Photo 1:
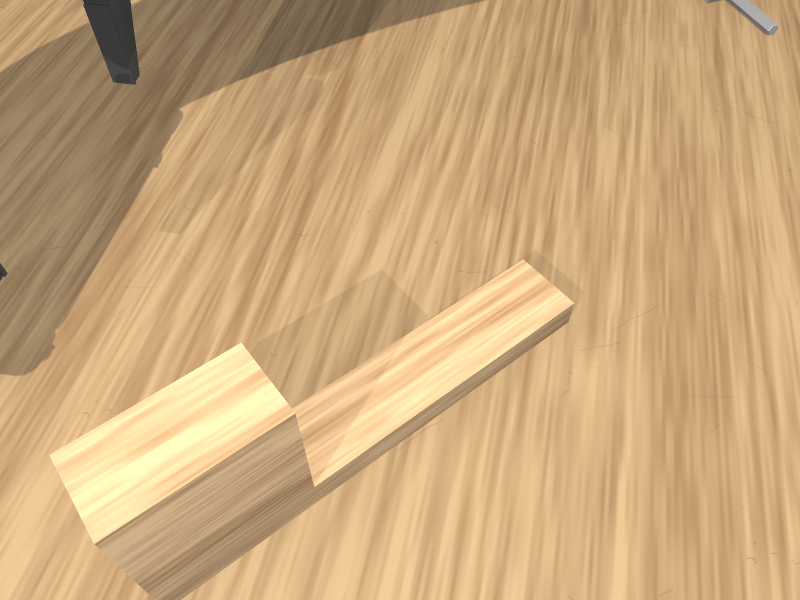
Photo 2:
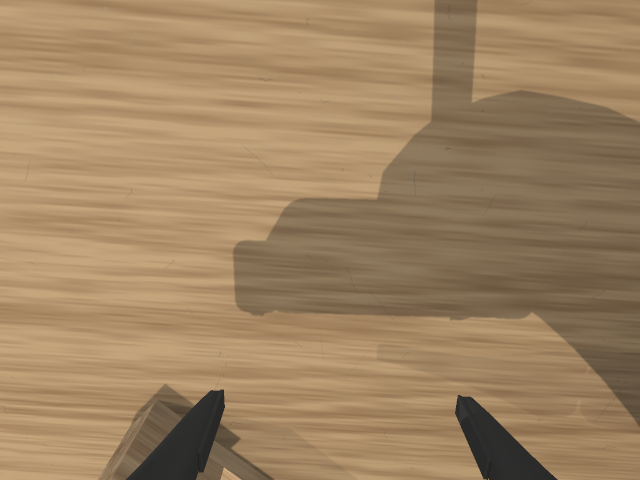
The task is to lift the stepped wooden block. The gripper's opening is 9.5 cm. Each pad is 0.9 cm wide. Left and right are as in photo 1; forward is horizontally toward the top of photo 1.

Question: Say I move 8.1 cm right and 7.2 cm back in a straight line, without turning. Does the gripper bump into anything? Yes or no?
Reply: Yes
